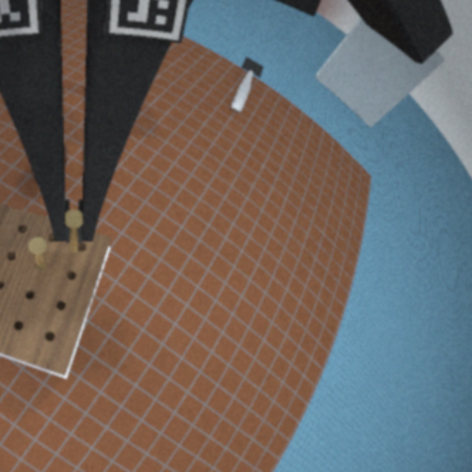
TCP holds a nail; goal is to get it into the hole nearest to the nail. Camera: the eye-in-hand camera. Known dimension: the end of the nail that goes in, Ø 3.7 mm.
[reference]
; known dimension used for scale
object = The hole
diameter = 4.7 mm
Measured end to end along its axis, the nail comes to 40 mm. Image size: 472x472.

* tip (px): (73, 252)
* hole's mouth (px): (81, 246)
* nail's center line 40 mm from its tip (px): (73, 218)
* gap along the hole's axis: 0.2 mm
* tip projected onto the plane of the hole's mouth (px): (73, 253)

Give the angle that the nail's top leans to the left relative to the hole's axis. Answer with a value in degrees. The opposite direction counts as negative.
2

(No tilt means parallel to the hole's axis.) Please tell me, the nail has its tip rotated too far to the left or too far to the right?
Too far to the right.

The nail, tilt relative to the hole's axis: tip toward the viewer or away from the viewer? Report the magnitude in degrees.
away, 1°

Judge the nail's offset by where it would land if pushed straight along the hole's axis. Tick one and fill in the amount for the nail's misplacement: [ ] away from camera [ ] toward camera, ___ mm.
Toward camera, 4.0 mm
